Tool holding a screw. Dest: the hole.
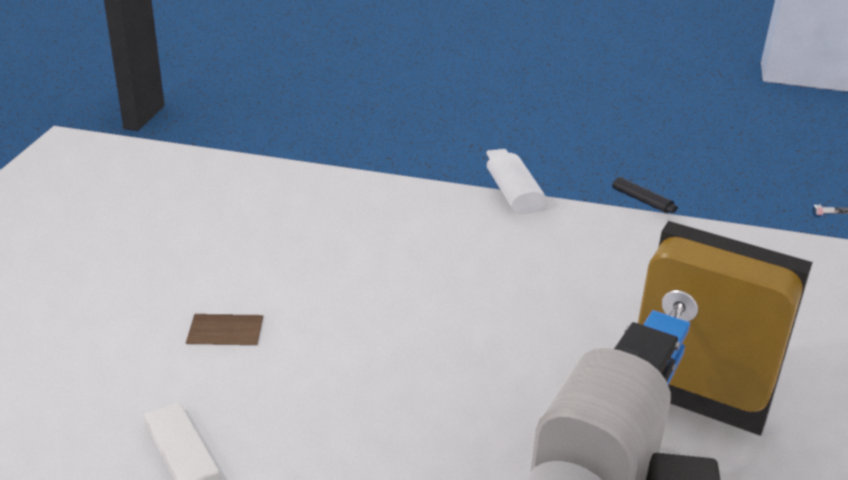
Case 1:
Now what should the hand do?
It's lined up and straight, so guide it straight in.
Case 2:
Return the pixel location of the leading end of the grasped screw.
(679, 307)
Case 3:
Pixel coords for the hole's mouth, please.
(679, 307)
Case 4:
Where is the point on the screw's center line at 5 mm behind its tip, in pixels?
(676, 311)
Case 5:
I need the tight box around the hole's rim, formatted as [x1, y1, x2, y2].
[673, 302, 685, 311]
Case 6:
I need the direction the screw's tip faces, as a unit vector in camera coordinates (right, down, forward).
[0.48, -0.47, 0.74]
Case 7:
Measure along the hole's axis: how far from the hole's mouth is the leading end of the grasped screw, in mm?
0.2 mm
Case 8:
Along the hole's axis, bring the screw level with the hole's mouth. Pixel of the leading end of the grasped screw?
(679, 307)
